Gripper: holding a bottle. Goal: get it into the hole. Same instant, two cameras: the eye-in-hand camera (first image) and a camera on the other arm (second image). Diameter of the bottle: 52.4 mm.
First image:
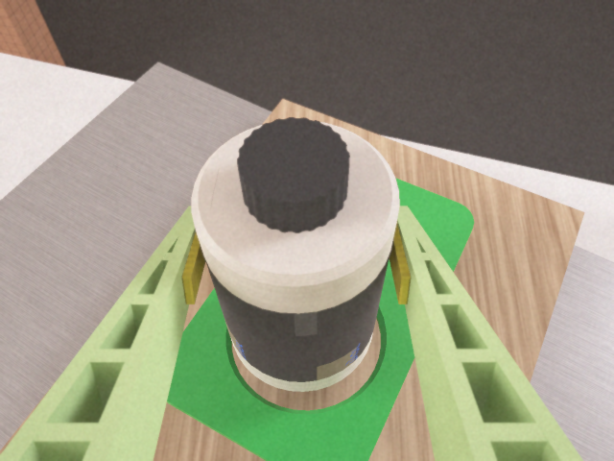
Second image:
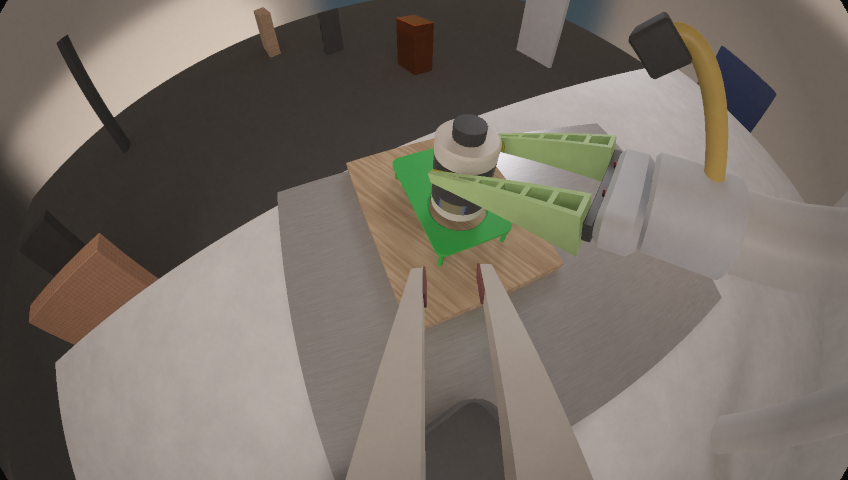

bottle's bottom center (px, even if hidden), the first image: [301, 323]
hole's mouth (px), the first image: [306, 332]
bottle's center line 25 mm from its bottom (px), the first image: [300, 291]
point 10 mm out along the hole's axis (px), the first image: [305, 321]
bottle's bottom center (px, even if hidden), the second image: [458, 200]
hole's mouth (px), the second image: [458, 205]
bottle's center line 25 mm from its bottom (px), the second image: [461, 183]
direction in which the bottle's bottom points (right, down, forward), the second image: [-0.02, 0.51, 0.86]
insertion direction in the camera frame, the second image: [-0.02, 0.51, 0.86]
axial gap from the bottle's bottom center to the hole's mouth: 8.7 mm
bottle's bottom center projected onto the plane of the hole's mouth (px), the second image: [457, 205]
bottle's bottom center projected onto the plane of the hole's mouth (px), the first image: [302, 332]
